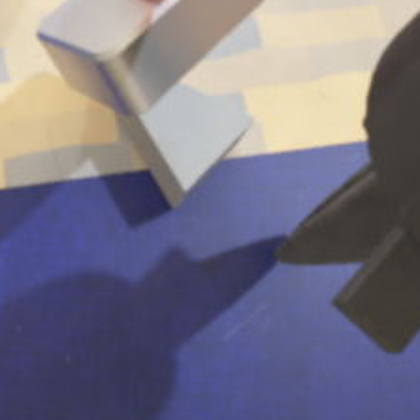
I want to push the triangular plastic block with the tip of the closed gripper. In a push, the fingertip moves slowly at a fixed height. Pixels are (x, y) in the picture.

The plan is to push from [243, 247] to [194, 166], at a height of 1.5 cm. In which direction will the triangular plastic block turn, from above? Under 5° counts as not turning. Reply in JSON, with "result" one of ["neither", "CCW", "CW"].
{"result": "neither"}
